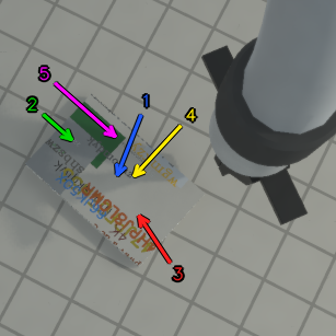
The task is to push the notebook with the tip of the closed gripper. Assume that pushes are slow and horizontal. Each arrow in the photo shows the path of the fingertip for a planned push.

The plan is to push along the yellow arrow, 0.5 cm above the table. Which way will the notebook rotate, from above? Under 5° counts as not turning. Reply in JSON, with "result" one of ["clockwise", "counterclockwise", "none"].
{"result": "clockwise"}
